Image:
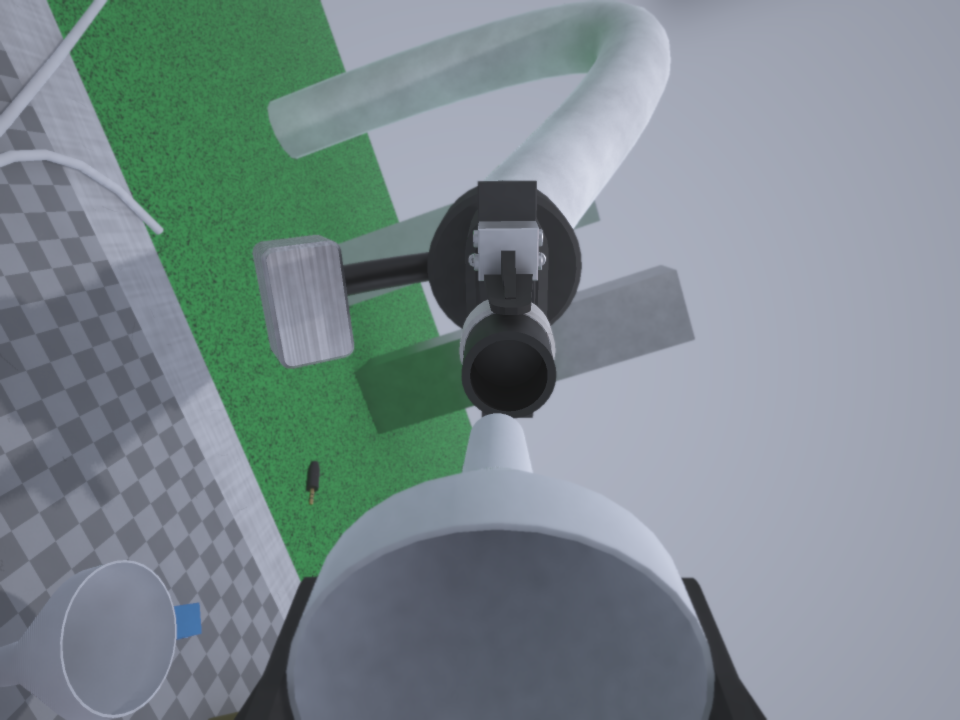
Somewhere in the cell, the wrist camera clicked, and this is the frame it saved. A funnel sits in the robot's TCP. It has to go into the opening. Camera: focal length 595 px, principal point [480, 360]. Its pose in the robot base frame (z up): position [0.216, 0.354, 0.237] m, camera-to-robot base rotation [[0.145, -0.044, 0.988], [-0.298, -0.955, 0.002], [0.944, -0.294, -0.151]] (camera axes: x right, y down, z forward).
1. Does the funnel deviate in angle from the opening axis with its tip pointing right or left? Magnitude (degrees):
0°
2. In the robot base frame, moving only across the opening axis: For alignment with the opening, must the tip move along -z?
no
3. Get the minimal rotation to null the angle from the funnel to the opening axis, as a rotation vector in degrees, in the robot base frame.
[0, 0, 0]
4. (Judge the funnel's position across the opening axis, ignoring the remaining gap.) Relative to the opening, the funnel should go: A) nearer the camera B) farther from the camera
A
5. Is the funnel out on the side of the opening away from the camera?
Yes
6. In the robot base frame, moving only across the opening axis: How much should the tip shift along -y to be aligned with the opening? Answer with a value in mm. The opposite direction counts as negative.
0
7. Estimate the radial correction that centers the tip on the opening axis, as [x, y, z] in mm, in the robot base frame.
[0.0, 0.2, 3.5]
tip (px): [497, 437]
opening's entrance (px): [508, 376]
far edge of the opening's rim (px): [509, 411]
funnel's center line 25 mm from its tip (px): [497, 505]
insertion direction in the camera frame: [0.02, -0.36, 0.93]
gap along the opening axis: 31 mm
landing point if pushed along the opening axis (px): [496, 381]
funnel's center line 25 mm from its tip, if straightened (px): [497, 506]
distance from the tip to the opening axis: 3 mm
